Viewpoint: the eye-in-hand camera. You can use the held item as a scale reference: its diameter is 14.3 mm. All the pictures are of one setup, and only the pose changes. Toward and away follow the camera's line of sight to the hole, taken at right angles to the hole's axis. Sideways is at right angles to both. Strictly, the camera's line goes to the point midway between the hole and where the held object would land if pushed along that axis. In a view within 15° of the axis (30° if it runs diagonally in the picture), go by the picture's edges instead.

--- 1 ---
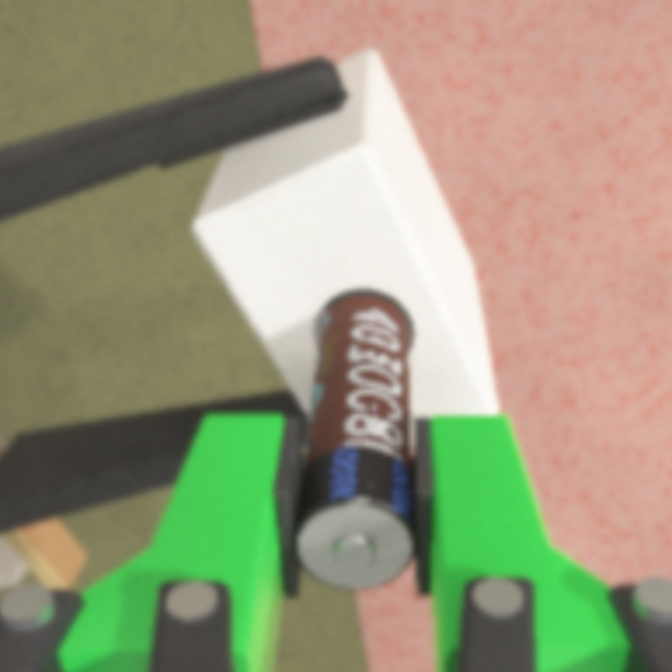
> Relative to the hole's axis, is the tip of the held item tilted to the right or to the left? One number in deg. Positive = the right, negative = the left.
0
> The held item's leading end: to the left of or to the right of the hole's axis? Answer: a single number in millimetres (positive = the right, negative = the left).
0.0
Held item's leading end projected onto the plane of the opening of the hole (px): (363, 333)
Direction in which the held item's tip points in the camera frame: [-0.02, -0.59, 0.81]
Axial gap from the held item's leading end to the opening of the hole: 0.2 mm

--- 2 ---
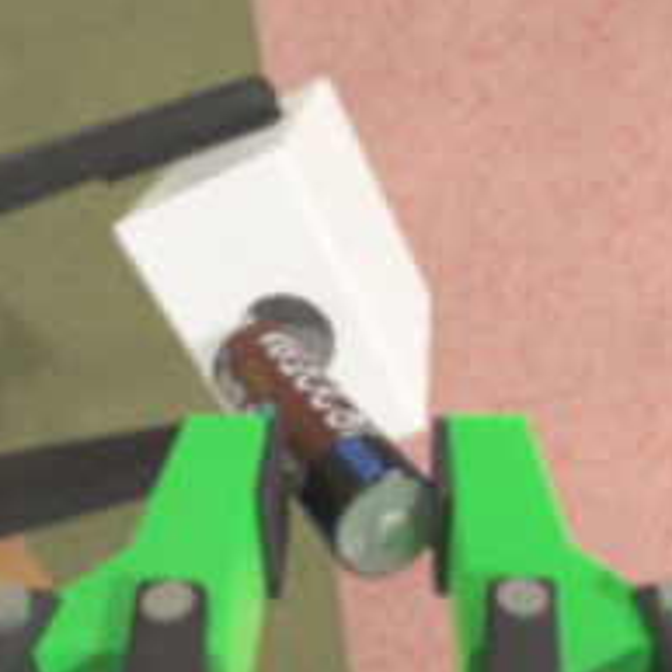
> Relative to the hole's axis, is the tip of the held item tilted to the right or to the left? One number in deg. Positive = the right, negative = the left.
-25
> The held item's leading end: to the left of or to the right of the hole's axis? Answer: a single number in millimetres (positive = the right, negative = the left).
-3.1
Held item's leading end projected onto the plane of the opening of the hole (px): (259, 355)
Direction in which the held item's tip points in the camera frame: [-0.44, -0.44, 0.78]
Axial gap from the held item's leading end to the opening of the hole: 3.4 mm
